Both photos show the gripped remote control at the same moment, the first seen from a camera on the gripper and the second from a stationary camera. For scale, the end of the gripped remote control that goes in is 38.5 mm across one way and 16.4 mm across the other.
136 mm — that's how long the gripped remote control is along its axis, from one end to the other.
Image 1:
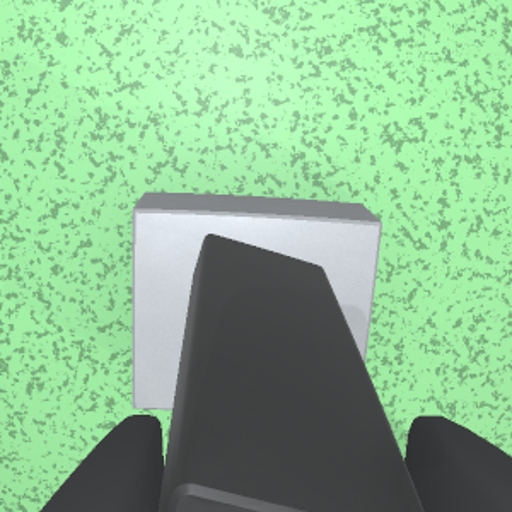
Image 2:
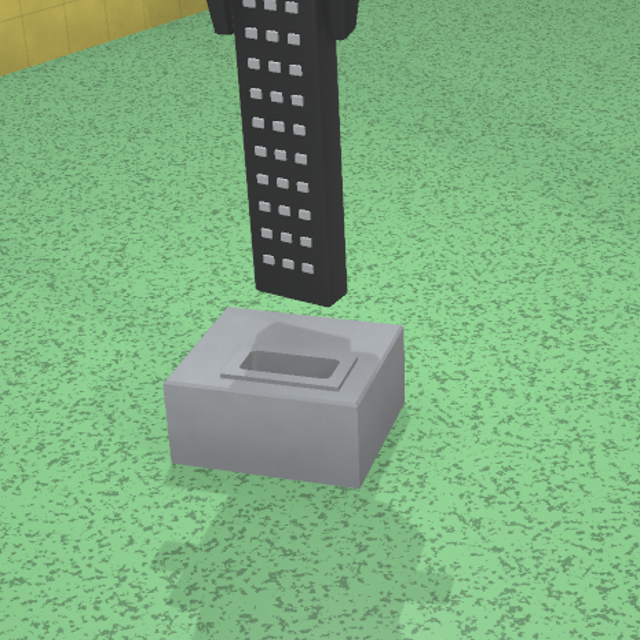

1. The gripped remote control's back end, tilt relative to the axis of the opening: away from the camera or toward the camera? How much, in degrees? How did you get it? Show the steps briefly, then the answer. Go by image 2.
If it were straight, the gripped remote control would be seen about 65° from end-on
It's seen about 63° from end-on
Its back end leans 65 - 63 = 2° toward the camera, so its tip points away from the camera
Answer: toward, 2 degrees

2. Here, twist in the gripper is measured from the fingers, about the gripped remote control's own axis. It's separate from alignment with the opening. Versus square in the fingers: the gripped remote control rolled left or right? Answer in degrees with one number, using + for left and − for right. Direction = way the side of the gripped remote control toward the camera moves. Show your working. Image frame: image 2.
Across its tip, its midline runs from (265, 283) to (337, 300)
Square in the fingers, that would run from (260, 289) to (342, 295)
So it's rolled about 17° left
Answer: 17

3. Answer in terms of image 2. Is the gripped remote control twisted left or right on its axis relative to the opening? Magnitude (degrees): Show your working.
Across its tip, its midline runs from (265, 283) to (337, 300)
Matched to the opening, that would run from (261, 288) to (342, 296)
So it's rolled about 14° left
Answer: left, 14 degrees

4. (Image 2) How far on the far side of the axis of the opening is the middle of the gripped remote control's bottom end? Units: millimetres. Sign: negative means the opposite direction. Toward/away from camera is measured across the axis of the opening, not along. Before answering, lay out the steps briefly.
Image 2: tip at (301, 292), opening at (289, 364)
Image 1: tip at (258, 273), opening at (266, 360)
Let g be the gap along the axis, d the offset away from image 2's camera, and s the offset to the right in image 2
s ≈ 6.5 mm
In image 2 it looks 30.5 mm out along the axis: 0.88 g + 0.47 d = 30.5
In image 1 it looks -26.9 mm out along the axis: 0.38 g - 0.92 d - 0.13 s = -26.9
Solving: g = 16.0 mm, d = 34.9 mm
Answer: 34.9

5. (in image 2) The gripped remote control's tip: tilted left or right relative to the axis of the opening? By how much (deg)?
right, 1 degree
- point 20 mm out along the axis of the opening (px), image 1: (270, 383)
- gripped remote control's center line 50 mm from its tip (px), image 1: (267, 332)
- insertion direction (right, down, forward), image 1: [0.00, -0.46, 0.89]
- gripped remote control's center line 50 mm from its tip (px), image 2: (294, 183)
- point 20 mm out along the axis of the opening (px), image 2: (287, 320)
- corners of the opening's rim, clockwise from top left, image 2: (252, 349), (341, 360), (329, 379), (237, 368)
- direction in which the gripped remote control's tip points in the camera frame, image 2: [0.03, 0.86, 0.52]
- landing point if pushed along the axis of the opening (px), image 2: (303, 325)
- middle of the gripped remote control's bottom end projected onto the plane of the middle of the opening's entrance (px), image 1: (256, 260)

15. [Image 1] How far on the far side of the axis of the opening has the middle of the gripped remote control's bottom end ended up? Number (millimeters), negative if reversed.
-35.6

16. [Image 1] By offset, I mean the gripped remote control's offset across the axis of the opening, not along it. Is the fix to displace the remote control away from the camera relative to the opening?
Yes
